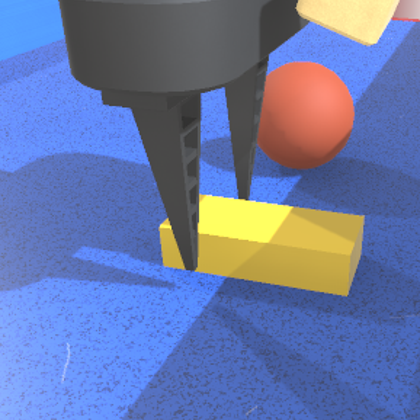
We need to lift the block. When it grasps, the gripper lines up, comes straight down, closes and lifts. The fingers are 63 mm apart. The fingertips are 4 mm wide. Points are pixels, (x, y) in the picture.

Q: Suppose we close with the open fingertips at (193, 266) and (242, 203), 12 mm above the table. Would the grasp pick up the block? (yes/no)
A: yes
